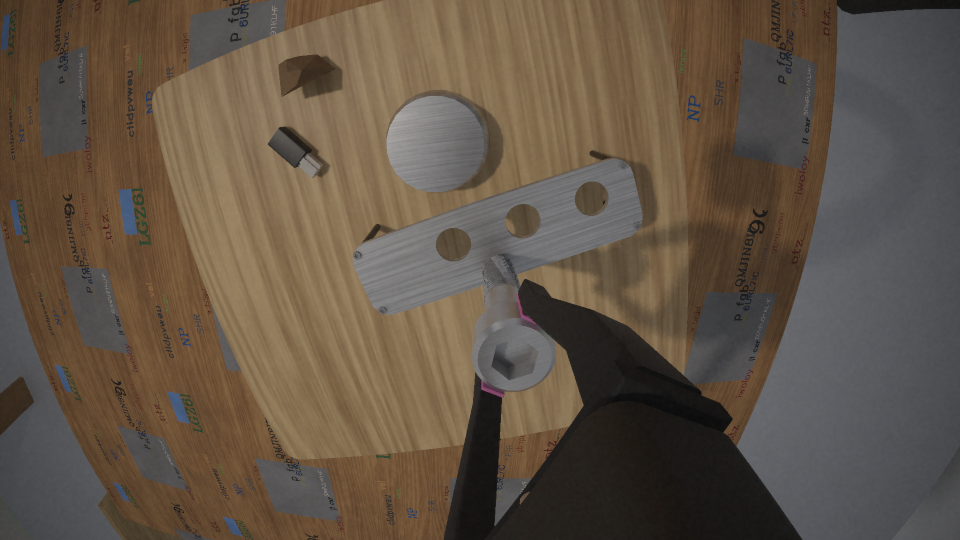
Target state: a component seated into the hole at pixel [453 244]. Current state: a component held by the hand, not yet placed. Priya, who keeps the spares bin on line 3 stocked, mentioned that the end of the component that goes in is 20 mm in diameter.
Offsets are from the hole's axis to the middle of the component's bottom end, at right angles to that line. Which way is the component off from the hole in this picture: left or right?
right
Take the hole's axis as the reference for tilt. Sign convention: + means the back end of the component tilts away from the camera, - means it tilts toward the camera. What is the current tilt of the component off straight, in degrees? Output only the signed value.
-4.7
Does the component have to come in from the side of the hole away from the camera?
Yes
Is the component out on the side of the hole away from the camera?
Yes
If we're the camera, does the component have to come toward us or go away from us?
toward us
